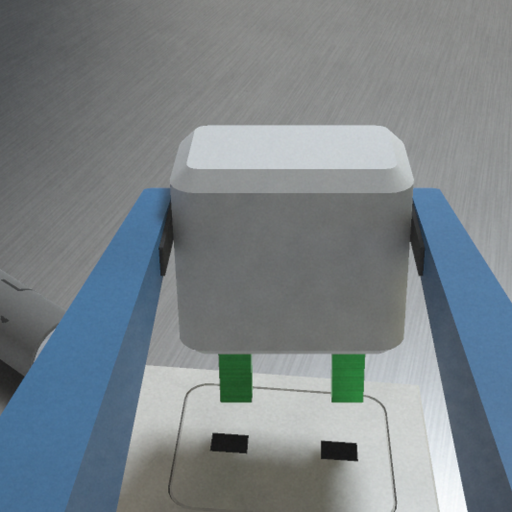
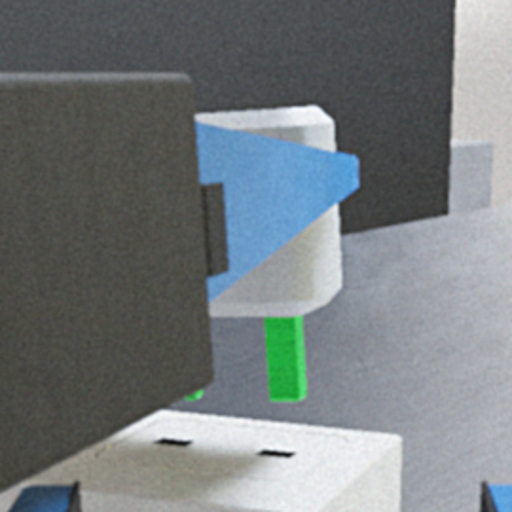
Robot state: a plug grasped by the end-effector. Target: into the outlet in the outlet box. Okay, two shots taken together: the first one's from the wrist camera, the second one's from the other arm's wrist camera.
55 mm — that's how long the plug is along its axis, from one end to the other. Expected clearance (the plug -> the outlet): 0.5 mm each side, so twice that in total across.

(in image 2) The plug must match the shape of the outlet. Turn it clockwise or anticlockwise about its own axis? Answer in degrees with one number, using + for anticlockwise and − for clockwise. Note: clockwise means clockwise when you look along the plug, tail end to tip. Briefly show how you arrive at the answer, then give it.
Across its tip, its midline runs from (170, 398) to (303, 399)
Matched to the outlet, that would run from (171, 397) to (303, 400)
So it's rolled about 1° anticlockwise
Answer: -1
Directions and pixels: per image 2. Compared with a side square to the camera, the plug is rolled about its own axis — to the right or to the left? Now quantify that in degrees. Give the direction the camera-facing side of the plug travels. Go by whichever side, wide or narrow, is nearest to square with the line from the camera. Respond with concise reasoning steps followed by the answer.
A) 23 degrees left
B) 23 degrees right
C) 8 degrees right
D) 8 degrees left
Across its tip, its midline runs from (170, 398) to (303, 399)
Square to the camera, that would run from (164, 403) to (307, 394)
So it's rolled about 23° to the left
Answer: A
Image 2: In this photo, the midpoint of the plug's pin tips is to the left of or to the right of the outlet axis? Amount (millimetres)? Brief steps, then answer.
Tip at (235, 398), outlet at (224, 447)
Gap along the axis ≈ 9.0 mm
Pushed straight in, it lands at (235, 442)
Its miss has a component of 11.4 px to the right
Scale that way ≈ 5.06 px/mm
Offset = 11.4 / 5.06 = 2.3 mm
Answer: right, 2.3 mm
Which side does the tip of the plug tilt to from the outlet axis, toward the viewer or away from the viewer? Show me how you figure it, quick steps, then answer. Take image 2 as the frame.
If it were straight, the plug would be seen about 76° from end-on
It's seen about 79° from end-on
Its tail end leans 79 - 76 = 3° away from the viewer, so its tip points toward the viewer
Answer: toward
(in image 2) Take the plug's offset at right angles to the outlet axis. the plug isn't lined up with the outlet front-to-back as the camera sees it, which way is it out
back, away from the camera
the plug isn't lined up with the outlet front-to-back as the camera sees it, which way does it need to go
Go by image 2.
forward, toward the camera
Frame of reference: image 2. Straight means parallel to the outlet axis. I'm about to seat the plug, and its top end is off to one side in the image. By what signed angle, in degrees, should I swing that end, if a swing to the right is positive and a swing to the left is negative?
4°
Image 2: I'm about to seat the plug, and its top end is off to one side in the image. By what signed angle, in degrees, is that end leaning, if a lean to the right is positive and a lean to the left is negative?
-4°
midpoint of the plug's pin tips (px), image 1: (291, 397)
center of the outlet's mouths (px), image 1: (284, 446)
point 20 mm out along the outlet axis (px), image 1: (292, 367)
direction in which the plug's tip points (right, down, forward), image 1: [0.00, 0.91, 0.41]
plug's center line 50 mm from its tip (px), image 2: (218, 141)
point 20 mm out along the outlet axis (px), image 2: (224, 348)
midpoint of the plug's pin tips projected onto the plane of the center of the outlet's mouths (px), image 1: (288, 432)
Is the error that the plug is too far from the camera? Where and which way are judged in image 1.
Yes
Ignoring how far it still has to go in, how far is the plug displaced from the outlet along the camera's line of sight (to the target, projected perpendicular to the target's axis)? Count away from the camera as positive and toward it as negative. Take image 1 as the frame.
+4.2 mm
